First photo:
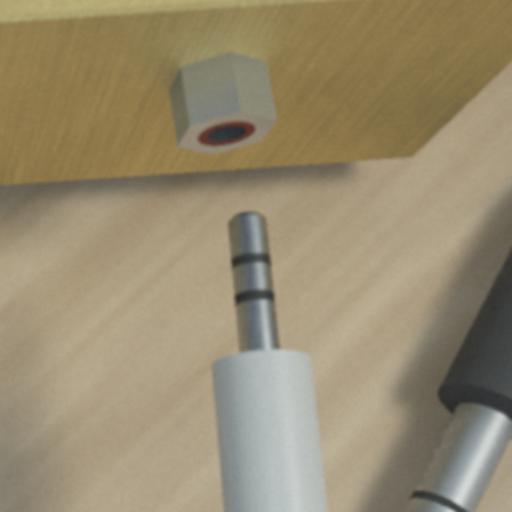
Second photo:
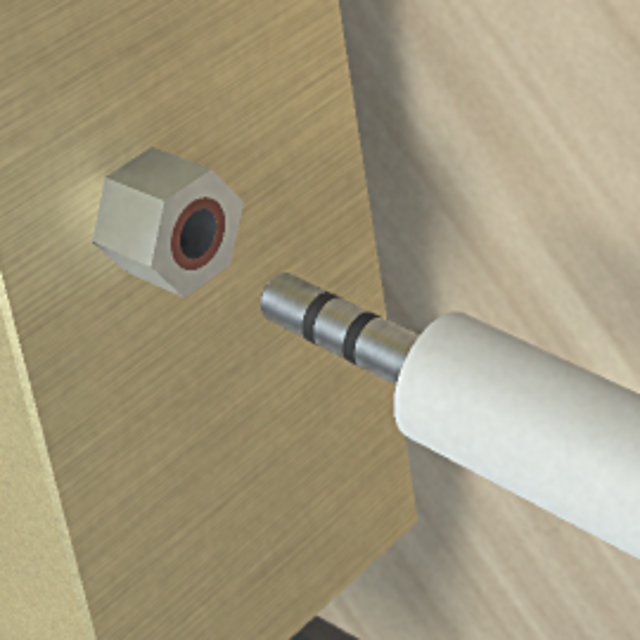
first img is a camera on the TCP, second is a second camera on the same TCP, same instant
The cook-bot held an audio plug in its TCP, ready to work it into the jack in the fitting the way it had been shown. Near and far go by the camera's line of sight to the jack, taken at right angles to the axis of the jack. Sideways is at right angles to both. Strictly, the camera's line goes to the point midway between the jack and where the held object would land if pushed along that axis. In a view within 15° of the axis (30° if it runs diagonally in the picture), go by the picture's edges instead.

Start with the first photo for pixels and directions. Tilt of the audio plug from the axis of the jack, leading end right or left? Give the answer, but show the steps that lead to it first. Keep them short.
Leading end at (246, 216)
20 mm back along its center line: (266, 428)
If it were straight, that would be at (282, 427)
The difference has a component of 15.5 px left
At about 11.96 px/mm, that's 15.5 / 11.96 = 1.3 mm
Its back end leans asin(1.3 / 20) = 4° that way, so its leading end points right
Final answer: Right
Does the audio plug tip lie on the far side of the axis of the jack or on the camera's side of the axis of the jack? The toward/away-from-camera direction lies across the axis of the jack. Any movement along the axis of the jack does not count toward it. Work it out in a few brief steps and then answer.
The first photo: leading end at (246, 216), jack at (226, 133)
The second photo: leading end at (272, 293), jack at (198, 233)
Let g be the gap along the axis, d the offset away from the first photo's camera, and s the offset to the right in the first photo
s ≈ 0.5 mm
In the first photo it looks 7.8 mm out along the axis: 0.92 g + 0.39 d = 7.8
In the second photo it looks 1.8 mm across the axis (down is positive): -0.91 d - 0.42 s = 1.8
Solving: g = 9.4 mm, d = -2.2 mm
Final answer: Camera's side
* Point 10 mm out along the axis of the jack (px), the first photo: (242, 230)
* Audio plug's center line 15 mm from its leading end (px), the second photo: (450, 381)
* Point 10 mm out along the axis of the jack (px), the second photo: (300, 276)
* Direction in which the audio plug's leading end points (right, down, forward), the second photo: [-0.70, -0.27, 0.66]
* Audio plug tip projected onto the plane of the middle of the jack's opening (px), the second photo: (176, 252)
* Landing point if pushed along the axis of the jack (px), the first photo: (230, 123)
